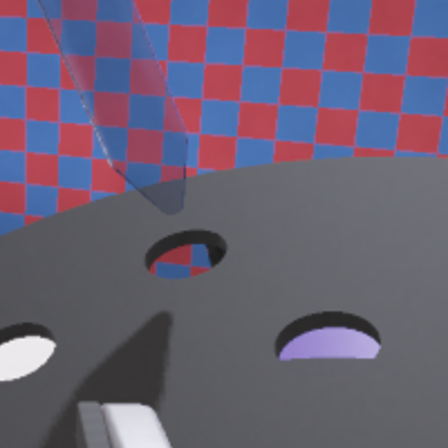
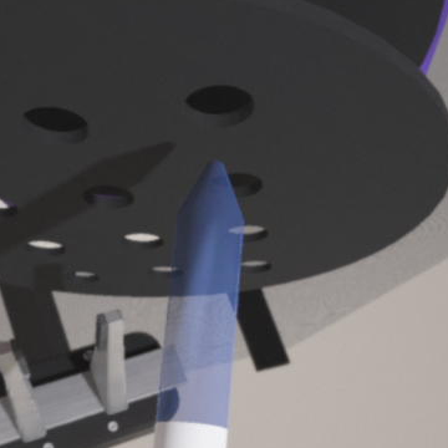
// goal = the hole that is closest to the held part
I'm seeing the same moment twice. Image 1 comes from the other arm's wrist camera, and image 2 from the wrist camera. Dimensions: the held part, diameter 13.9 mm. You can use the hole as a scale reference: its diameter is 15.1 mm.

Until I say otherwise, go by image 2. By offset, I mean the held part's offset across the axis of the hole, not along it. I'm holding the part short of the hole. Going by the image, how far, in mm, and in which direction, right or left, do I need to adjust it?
0.8 mm, right

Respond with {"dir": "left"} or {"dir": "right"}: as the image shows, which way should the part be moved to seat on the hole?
{"dir": "right"}

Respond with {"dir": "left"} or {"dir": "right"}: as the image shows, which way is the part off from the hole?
{"dir": "left"}

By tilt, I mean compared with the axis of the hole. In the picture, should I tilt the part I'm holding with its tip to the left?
Yes

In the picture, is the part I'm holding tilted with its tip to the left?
No

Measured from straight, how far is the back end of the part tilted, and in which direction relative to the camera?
5°, toward the camera

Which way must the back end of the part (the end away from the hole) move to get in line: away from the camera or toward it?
Away from the camera

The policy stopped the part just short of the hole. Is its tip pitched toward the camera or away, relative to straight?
Its tip is pitched away from the camera.

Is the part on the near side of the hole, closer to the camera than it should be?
No
